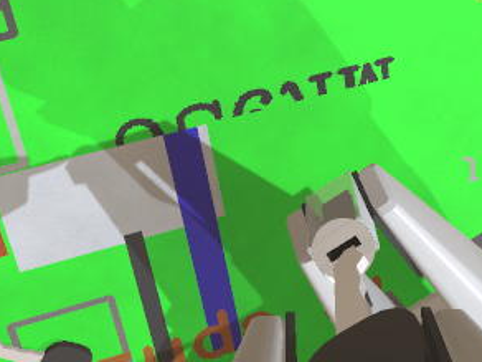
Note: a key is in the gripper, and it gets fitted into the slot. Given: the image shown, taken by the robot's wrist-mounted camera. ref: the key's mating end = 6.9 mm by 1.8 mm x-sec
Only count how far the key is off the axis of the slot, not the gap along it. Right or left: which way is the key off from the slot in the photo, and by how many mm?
Right, 1.4 mm
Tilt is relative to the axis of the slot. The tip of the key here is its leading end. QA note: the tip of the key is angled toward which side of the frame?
Right
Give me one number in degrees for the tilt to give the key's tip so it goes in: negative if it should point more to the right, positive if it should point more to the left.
+2.0°
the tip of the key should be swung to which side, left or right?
left
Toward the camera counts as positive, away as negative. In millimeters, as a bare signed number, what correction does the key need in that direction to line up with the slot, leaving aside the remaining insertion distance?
-4.1
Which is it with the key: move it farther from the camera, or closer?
Move it farther from the camera, 4.1 mm.
